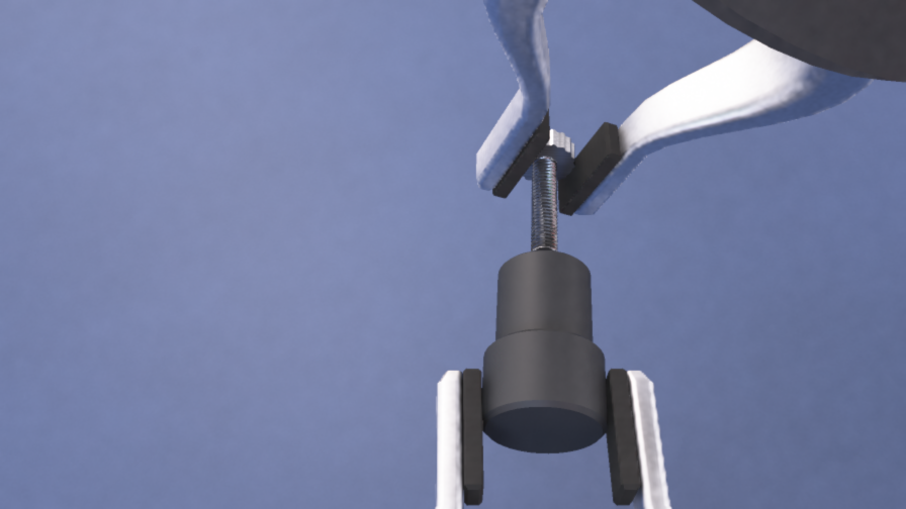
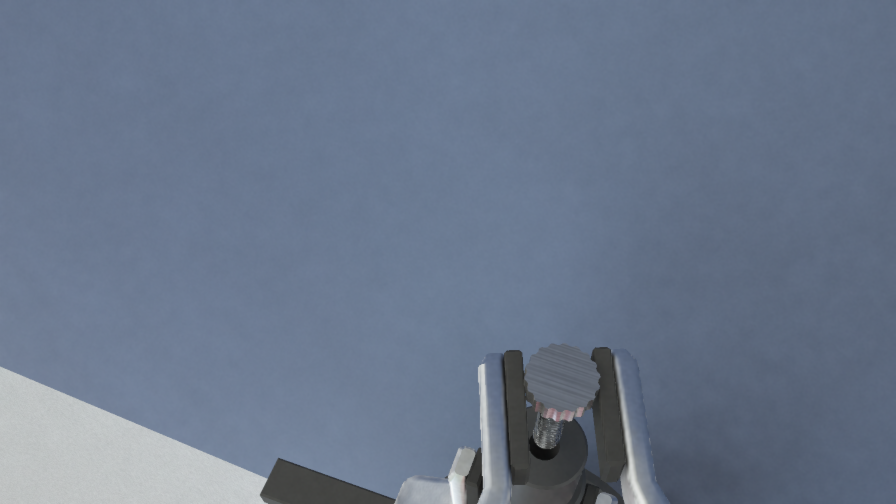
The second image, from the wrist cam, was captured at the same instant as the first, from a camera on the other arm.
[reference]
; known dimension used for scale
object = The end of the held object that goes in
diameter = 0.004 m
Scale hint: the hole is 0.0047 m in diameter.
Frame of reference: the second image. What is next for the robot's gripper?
It's lined up and straight, so guide it straight in.
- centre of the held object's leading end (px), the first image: (544, 255)
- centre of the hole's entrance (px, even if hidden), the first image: (544, 274)
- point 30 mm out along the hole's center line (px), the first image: (544, 120)
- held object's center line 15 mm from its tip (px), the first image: (544, 175)
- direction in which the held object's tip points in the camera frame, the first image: [-0.06, 0.83, -0.56]
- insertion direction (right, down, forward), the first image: [-0.06, 0.82, -0.56]
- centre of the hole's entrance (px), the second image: (544, 445)
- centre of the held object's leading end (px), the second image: (546, 436)
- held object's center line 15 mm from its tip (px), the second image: (557, 394)
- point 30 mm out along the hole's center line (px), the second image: (568, 354)
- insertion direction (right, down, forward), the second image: [-0.01, 0.55, 0.84]
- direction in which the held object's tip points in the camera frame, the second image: [0.00, 0.55, 0.84]
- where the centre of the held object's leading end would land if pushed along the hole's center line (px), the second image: (544, 445)
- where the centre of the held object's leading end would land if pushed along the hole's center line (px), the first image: (544, 274)

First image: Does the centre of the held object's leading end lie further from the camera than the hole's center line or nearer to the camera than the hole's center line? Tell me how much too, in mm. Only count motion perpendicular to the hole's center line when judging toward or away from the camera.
0.0 mm
